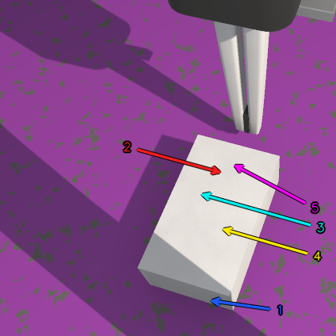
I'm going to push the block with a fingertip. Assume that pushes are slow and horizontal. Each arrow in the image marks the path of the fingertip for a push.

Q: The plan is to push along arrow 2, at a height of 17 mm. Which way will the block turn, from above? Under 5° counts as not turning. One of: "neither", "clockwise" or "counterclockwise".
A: clockwise
